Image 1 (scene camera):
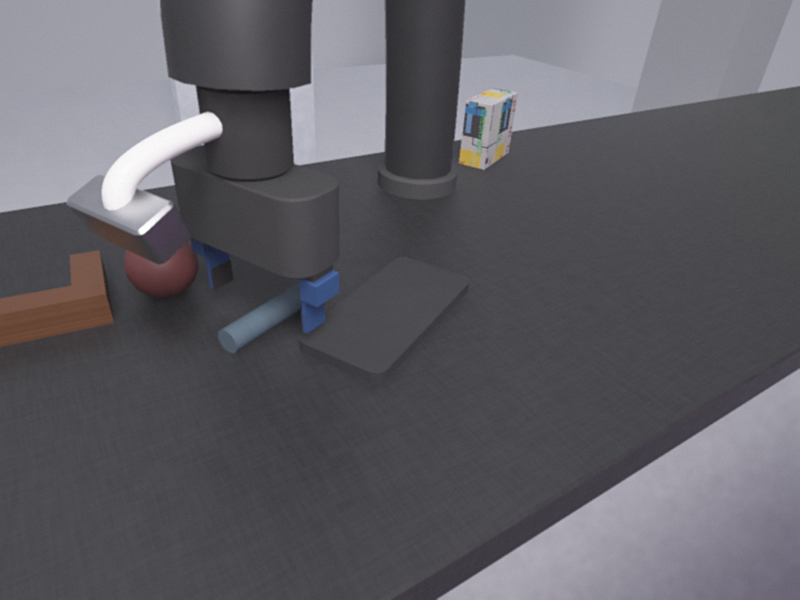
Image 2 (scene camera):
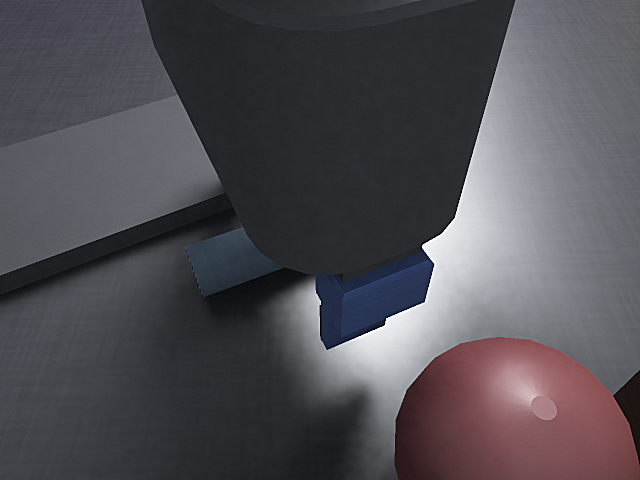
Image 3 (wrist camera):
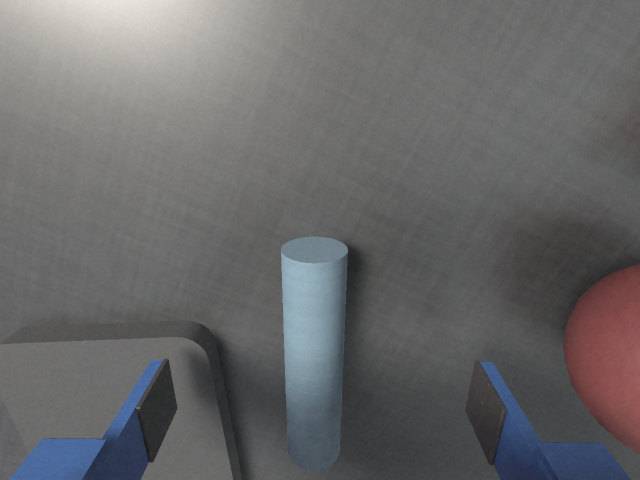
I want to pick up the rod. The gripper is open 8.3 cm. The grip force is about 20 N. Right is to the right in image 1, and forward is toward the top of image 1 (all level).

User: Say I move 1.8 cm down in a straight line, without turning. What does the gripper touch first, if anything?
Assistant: The phone
